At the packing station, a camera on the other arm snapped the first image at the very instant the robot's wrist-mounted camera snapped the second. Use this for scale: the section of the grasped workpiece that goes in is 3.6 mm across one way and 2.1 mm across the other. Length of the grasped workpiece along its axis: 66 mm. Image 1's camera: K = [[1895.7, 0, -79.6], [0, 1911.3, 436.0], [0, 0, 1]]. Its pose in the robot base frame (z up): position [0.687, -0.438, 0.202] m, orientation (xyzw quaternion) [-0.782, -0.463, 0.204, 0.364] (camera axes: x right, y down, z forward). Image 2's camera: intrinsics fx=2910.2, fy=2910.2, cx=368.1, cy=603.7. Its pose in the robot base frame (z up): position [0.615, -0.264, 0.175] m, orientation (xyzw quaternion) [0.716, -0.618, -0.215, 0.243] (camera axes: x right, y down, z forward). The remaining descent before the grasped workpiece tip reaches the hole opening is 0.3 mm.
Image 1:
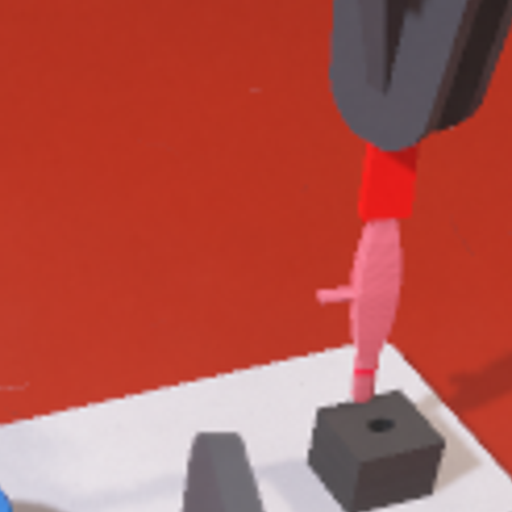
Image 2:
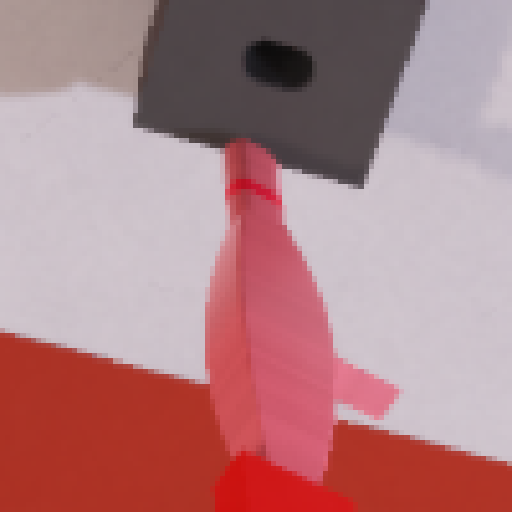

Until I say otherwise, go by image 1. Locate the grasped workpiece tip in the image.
(361, 399)

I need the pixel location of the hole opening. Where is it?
(381, 424)

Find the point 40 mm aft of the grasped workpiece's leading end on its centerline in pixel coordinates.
(388, 180)

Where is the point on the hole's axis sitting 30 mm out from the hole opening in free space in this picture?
(419, 258)

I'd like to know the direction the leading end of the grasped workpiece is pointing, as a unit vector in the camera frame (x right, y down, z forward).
[0.07, 0.73, 0.68]

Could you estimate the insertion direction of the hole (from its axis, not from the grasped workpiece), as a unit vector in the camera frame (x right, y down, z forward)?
[-0.02, 0.76, 0.65]

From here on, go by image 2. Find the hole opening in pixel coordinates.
(278, 65)

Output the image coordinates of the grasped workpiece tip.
(249, 152)

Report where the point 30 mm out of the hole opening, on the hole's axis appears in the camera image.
(259, 341)

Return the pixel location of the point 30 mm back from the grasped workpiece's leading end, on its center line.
(279, 443)

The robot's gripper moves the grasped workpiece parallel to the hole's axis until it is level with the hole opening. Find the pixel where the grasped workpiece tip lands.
(249, 150)

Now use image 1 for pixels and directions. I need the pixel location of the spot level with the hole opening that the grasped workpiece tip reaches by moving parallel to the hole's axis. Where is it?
(361, 400)

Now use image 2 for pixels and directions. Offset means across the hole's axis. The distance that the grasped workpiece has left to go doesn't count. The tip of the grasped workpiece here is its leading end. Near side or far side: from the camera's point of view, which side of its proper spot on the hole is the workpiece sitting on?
Far side

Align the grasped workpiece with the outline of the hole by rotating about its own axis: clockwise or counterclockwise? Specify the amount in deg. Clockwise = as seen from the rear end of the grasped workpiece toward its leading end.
Counterclockwise, 16 deg

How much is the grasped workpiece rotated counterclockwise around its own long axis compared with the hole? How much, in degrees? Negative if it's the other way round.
-16

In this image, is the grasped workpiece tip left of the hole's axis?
Yes

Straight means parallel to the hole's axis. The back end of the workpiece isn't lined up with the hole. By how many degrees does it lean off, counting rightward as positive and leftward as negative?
+5°

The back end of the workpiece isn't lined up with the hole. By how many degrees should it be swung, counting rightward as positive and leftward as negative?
-5°

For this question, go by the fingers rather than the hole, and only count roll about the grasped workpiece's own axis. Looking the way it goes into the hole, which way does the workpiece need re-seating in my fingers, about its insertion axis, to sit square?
Counterclockwise

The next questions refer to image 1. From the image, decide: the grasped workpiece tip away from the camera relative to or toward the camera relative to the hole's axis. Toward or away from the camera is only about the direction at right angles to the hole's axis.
Away

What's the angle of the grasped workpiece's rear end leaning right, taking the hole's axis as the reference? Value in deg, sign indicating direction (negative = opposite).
-4

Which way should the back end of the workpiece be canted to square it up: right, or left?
It should be canted right.
